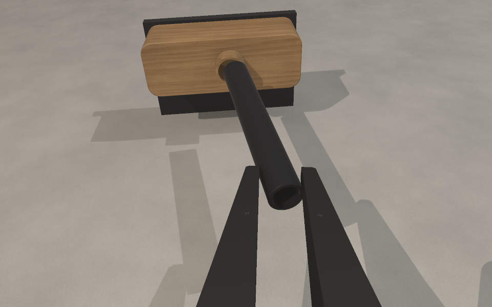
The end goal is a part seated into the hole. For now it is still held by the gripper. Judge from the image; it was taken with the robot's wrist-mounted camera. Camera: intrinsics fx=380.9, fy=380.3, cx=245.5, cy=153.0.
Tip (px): [235, 72]
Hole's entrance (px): [230, 71]
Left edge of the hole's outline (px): [218, 72]
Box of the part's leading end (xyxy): [223, 60, 247, 83]
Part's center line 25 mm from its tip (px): [243, 91]
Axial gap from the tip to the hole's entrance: 7.8 mm
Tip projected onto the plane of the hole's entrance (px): [234, 67]
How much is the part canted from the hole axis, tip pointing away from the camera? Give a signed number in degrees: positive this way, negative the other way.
-3
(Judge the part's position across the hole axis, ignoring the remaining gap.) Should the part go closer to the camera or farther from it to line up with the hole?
Farther
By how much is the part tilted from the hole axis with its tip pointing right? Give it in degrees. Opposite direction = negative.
-8
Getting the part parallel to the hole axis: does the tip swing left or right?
Right
